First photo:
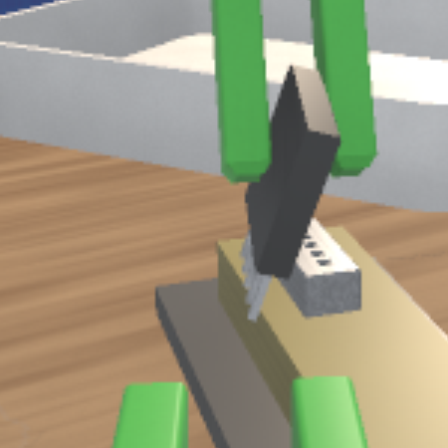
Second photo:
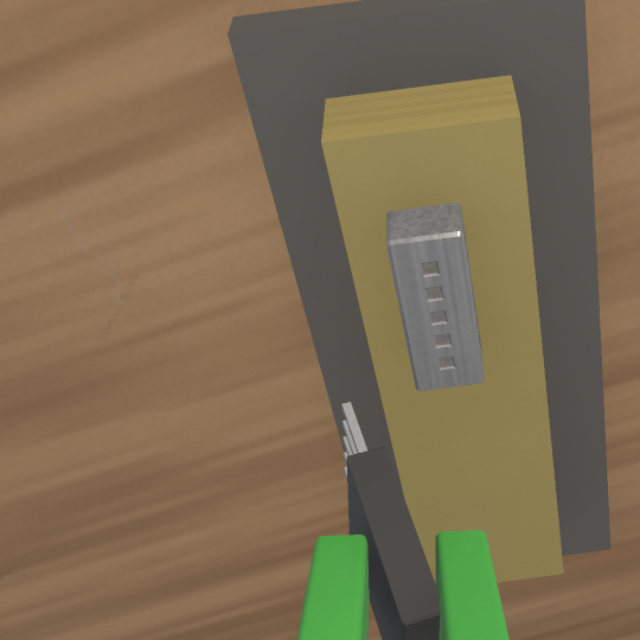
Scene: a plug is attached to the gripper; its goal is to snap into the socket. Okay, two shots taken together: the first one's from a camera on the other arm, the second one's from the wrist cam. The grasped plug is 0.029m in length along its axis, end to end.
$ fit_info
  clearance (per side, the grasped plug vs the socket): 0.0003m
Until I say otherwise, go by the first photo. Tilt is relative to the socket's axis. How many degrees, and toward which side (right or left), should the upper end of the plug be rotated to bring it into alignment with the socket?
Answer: 18.1° to the left

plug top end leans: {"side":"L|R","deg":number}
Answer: {"side":"R","deg":18.1}

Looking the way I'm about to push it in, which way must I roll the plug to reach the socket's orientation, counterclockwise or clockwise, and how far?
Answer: Counterclockwise, 8.5°.

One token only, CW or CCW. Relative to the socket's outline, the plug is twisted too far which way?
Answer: CW

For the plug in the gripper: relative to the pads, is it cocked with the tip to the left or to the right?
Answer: Left

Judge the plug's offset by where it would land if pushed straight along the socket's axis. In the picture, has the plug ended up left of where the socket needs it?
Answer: Yes

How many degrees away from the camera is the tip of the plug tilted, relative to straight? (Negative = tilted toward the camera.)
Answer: 10.0°

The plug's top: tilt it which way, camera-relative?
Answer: Away from the camera.

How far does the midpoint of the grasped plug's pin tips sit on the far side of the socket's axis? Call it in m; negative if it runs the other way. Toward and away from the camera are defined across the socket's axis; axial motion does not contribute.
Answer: -0.0185

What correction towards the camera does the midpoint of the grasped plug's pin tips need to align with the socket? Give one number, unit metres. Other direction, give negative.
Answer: -0.0185
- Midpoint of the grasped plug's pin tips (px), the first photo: (247, 286)
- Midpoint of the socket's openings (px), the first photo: (310, 244)
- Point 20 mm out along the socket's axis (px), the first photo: (309, 116)
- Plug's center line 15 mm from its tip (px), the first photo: (281, 193)
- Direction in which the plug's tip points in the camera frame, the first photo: [-0.33, 0.85, 0.40]
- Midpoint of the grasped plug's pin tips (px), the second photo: (347, 438)
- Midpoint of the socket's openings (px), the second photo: (438, 317)
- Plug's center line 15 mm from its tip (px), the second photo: (382, 542)
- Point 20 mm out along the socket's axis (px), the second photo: (446, 440)
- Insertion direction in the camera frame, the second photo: [-0.09, -0.62, 0.78]
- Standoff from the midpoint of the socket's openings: 0.0018 m
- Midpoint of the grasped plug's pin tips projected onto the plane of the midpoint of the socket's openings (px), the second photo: (347, 428)
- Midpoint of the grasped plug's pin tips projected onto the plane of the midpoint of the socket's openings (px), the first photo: (248, 298)

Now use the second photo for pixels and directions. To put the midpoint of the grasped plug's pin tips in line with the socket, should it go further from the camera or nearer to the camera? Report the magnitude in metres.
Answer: 0.0174 m nearer

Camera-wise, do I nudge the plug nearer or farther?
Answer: nearer

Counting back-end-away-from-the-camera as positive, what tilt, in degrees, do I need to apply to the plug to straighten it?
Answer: -11.9 degrees

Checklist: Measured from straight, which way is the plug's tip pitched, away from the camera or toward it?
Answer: The tip is pitched 11.9° toward the camera.

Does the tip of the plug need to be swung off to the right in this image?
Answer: Yes.

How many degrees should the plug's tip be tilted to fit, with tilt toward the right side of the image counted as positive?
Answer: 16.9°
